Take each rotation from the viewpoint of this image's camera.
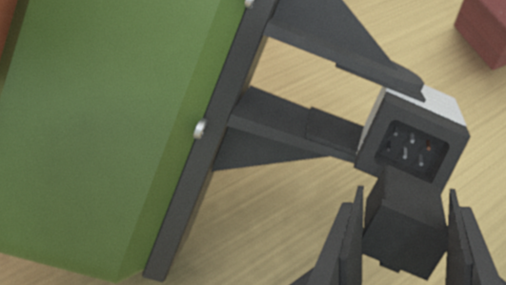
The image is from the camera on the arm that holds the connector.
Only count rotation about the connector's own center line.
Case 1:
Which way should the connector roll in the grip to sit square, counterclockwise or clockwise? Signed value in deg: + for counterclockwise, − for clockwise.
26
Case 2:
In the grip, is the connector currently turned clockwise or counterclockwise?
Clockwise
